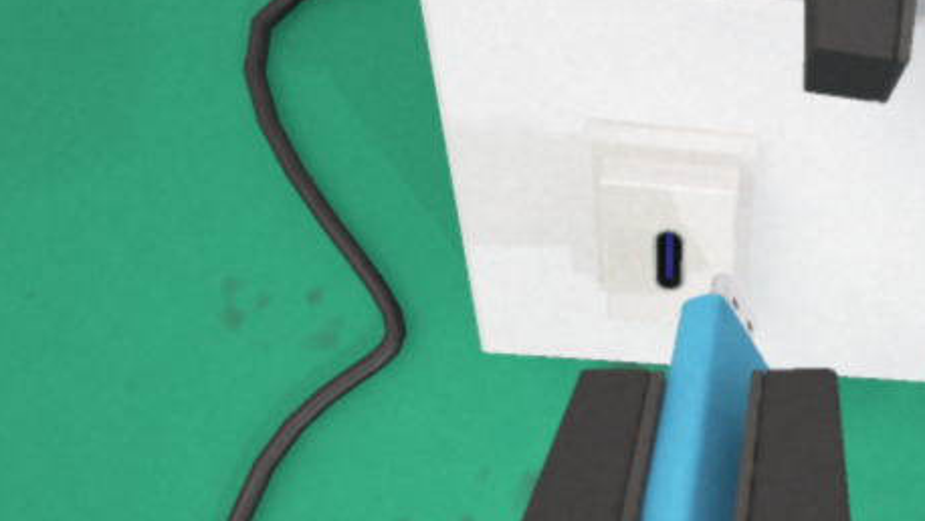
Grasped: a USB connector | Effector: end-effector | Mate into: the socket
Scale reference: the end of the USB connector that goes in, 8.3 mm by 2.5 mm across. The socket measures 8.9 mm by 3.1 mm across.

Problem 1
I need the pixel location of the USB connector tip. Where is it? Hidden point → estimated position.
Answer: [735, 298]
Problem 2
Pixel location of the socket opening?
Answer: [669, 260]
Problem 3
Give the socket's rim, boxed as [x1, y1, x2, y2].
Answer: [656, 231, 682, 288]
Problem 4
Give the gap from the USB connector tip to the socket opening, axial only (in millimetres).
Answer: 9.3
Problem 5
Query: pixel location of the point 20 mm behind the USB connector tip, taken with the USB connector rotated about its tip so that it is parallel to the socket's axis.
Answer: [728, 428]
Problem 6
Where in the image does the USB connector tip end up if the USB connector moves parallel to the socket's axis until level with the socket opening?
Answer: [738, 247]
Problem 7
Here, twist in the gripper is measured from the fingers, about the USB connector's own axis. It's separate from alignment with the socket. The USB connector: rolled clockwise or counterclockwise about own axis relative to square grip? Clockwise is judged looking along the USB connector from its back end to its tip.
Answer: Counterclockwise
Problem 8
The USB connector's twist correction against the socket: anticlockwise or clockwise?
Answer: The twist correction is clockwise.
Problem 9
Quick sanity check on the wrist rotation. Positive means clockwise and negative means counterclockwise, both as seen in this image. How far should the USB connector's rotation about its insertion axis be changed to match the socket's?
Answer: 29°
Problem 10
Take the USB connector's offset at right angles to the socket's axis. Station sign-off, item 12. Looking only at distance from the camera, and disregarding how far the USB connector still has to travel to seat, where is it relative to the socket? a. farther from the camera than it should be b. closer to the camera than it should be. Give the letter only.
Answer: b
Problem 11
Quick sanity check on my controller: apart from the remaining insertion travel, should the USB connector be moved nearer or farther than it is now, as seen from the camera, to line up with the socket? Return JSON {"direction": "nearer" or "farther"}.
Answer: {"direction": "farther"}
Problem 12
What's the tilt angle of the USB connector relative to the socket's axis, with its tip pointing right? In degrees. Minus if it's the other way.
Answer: +3
